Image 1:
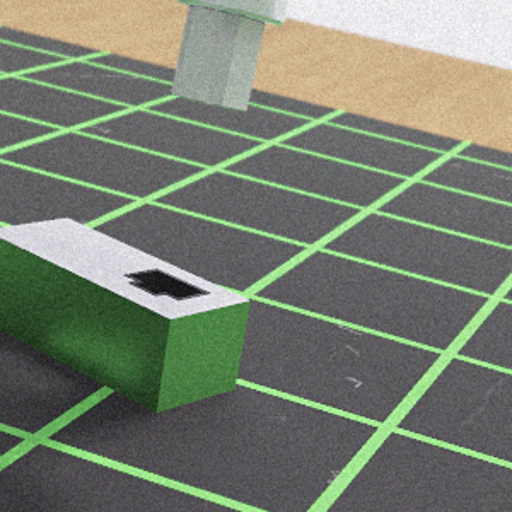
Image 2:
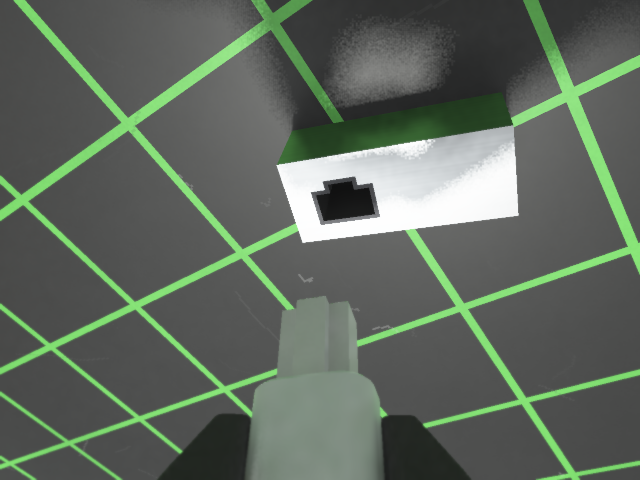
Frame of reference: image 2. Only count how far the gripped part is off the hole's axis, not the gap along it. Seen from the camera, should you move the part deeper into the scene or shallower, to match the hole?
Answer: Shallower
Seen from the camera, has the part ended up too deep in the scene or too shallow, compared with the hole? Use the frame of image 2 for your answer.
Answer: Too deep
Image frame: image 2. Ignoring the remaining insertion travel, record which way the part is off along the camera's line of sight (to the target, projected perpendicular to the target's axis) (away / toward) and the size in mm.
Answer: Away, 2.4 mm
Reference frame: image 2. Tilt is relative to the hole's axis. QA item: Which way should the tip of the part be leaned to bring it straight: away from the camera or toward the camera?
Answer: The tip should be leaned 8° away from the camera.
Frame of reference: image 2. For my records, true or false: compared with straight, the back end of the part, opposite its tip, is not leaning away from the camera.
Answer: False
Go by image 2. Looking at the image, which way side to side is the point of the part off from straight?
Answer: Left
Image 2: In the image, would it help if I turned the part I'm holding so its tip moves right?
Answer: Yes
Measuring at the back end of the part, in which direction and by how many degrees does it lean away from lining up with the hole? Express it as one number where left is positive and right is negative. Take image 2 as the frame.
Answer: -8°
